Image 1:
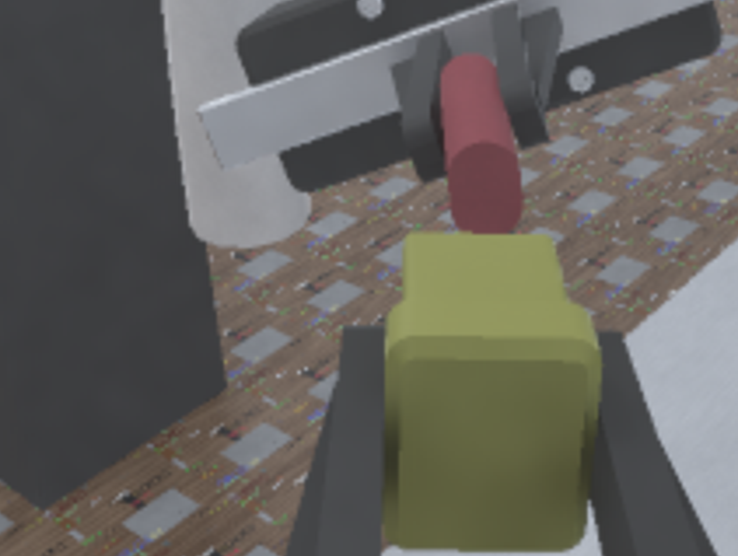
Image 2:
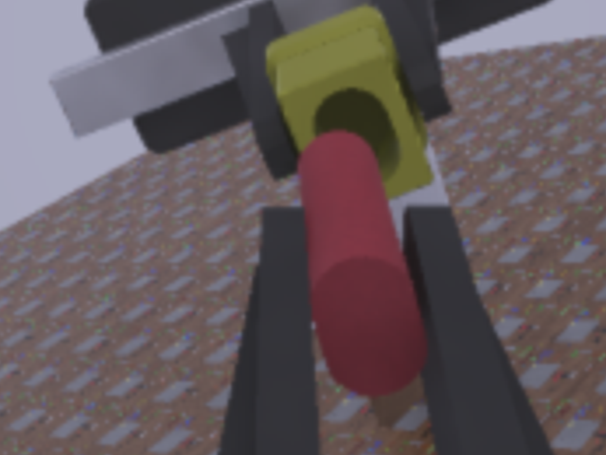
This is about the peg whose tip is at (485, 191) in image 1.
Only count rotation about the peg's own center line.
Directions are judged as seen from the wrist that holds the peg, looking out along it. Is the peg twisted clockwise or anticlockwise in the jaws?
Anticlockwise
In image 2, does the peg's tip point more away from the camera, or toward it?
Away
